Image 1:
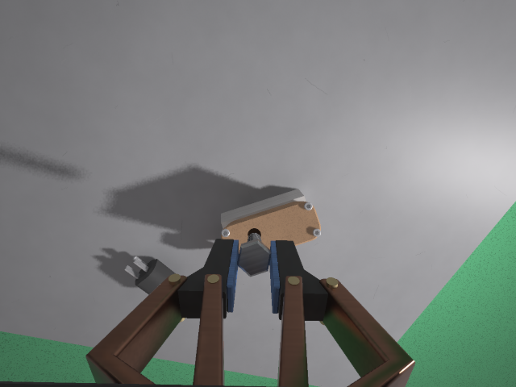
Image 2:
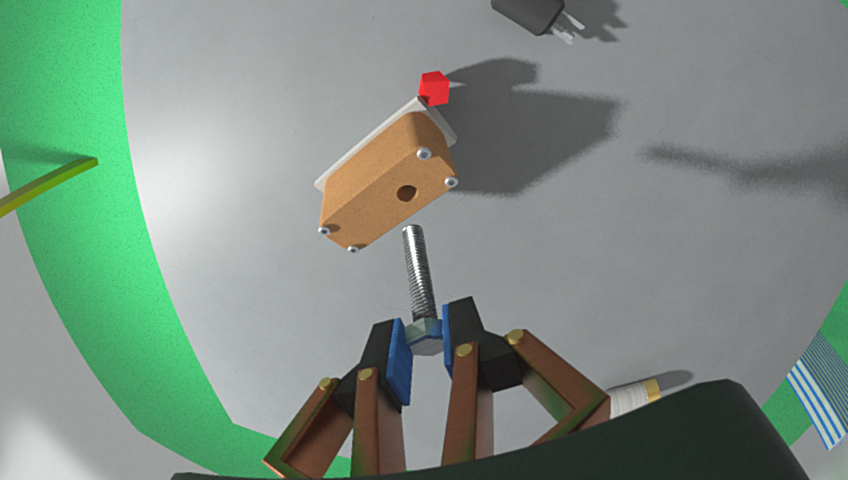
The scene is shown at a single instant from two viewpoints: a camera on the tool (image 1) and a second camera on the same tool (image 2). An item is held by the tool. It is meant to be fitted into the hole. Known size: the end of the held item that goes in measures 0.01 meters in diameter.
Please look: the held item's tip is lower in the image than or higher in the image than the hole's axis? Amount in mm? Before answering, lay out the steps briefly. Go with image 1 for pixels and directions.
Tip at (254, 239), hole at (254, 235)
Gap along the axis ≈ 27.5 mm
Pushed straight in, it lands at (254, 234)
Its miss has a component of 0.7 px toward the top of the picture
Scale that way ≈ 1.2 px/mm
Offset = 0.7 / 1.2 = 0.6 mm
Final answer: higher, 0.6 mm
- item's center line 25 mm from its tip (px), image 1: (254, 245)
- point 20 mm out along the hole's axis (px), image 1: (254, 238)
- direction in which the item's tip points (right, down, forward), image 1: [-0.01, 0.03, 1.00]
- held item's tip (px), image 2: (412, 231)
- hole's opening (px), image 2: (407, 193)
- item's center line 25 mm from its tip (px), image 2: (418, 272)
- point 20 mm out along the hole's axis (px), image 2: (410, 219)
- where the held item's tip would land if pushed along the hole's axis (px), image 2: (407, 194)
